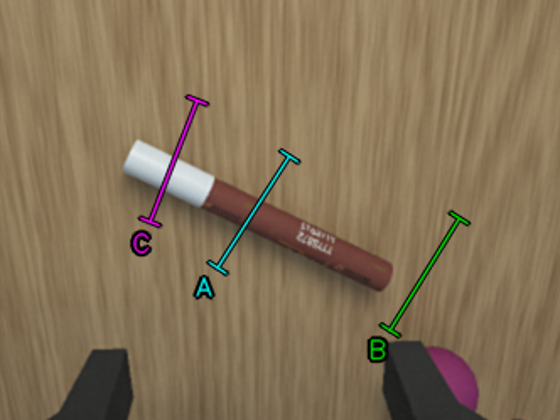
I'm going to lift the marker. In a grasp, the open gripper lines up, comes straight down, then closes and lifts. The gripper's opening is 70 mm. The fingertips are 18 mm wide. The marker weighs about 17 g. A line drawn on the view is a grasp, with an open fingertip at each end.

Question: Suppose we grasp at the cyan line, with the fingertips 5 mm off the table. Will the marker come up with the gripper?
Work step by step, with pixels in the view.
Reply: Open fingertips: (217, 267) and (289, 156)
Way in: clear.
The fingers overlap it by 12 mm from their tips.
Width at the pads: 16 mm
Once gripped, the pads press on it head-on.
Weight: about 17 g
Center of mass: (261, 218), 4 mm horizontally from the middle of where it's gripped
The pads can hold that.
Answer: Yes
